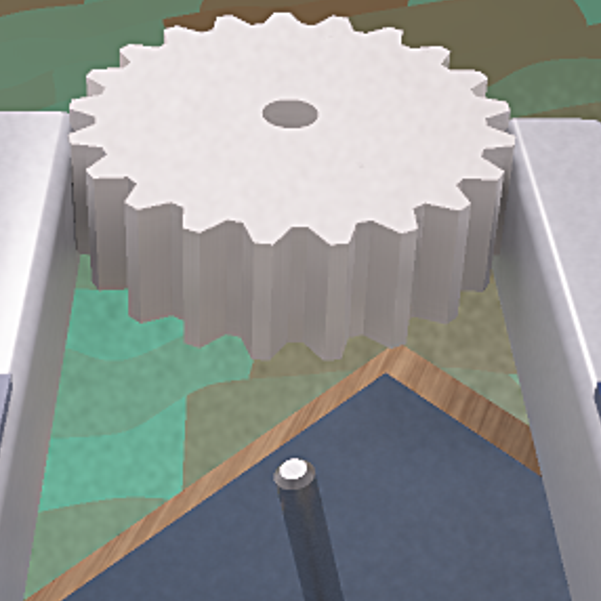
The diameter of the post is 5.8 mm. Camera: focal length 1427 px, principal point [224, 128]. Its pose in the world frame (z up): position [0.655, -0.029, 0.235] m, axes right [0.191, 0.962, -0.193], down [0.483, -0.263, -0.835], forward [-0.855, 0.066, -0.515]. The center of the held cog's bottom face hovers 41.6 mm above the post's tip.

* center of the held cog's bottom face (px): [286, 221]
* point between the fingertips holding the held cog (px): [286, 179]
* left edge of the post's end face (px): [280, 472]
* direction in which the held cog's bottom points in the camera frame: [-0.01, 0.85, 0.52]
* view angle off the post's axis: 45°
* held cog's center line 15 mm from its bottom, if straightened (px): [264, 120]
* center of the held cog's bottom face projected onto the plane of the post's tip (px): [337, 459]
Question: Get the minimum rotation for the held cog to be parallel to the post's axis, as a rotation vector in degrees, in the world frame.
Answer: [11, -2, 0]
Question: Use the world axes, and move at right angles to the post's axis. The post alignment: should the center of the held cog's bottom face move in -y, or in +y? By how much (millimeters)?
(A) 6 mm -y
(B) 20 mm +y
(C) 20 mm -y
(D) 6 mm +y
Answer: A
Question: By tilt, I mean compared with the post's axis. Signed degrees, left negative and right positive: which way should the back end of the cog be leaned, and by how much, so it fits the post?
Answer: -12°
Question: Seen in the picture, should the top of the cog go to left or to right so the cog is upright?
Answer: left
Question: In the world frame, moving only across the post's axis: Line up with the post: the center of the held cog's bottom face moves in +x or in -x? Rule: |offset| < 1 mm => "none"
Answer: none
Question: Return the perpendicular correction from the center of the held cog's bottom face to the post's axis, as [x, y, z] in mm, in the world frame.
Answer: [-0.6, -6.3, 0.0]
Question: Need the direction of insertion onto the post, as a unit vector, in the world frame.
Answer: [0.00, 0.00, -1.00]
